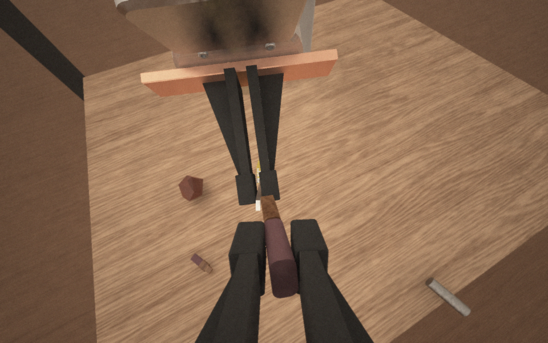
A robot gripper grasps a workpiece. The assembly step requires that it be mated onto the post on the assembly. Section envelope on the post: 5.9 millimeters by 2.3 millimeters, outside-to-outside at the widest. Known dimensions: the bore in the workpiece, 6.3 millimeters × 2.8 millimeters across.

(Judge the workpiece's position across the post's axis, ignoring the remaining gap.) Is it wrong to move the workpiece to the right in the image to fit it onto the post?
Yes
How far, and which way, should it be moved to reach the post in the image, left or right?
5.1 mm left
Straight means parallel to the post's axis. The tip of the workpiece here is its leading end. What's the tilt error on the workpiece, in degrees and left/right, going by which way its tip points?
7° left
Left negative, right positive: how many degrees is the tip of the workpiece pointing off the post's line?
-7°
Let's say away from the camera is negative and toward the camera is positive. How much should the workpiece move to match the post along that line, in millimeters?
-1.4 mm
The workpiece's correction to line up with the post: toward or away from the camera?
Away
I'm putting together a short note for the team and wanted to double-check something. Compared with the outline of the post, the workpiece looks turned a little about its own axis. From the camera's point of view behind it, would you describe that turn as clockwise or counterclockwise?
Counterclockwise
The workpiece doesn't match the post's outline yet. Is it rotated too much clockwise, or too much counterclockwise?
It's rotated too much counterclockwise.
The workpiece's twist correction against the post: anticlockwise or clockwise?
The twist correction is clockwise.
